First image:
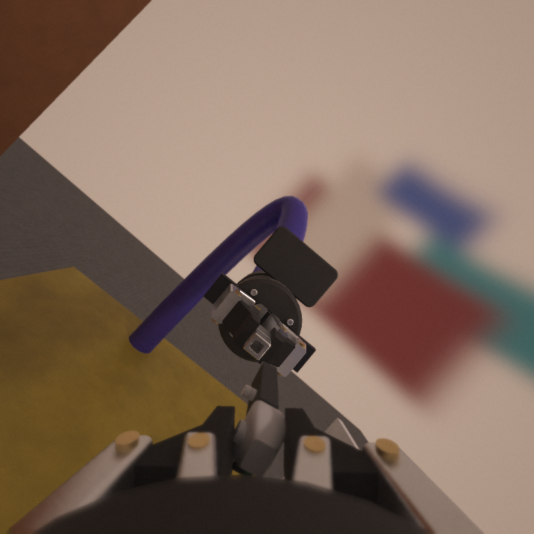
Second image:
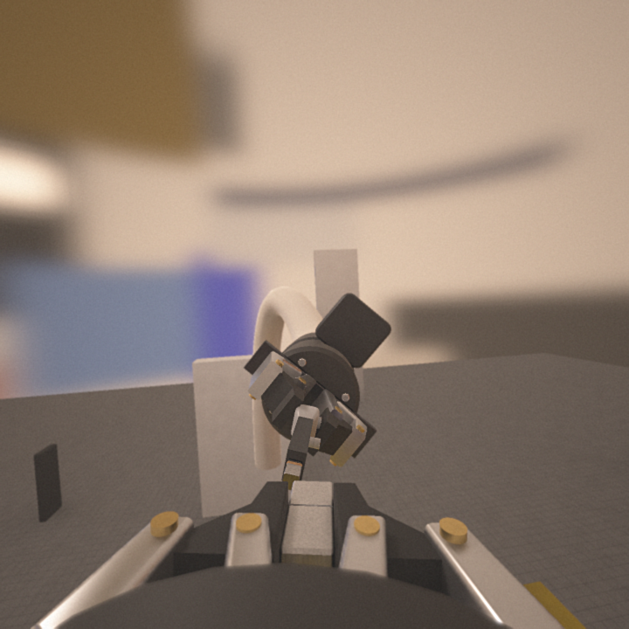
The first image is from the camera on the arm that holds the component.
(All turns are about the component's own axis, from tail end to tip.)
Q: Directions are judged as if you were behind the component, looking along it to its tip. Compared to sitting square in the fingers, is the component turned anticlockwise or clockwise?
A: clockwise
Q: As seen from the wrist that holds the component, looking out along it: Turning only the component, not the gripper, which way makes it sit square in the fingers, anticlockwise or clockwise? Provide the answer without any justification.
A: anticlockwise
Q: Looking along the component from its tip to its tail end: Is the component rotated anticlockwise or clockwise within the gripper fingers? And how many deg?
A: anticlockwise, 27°
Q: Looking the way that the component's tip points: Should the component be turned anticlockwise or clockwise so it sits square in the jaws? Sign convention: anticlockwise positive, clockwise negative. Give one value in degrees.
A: 27
